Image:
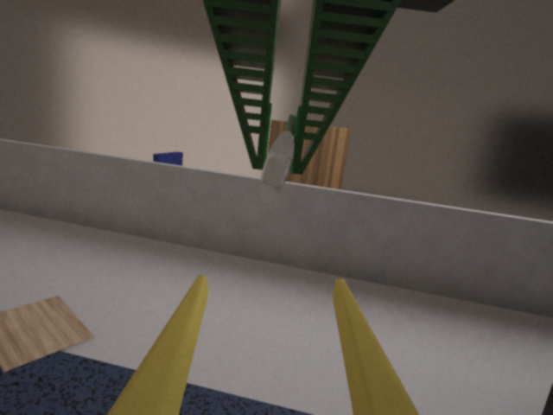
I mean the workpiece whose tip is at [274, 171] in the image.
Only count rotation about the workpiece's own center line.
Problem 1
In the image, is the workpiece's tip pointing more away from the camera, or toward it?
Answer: toward

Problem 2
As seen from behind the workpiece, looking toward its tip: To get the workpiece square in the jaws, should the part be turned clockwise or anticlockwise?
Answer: clockwise
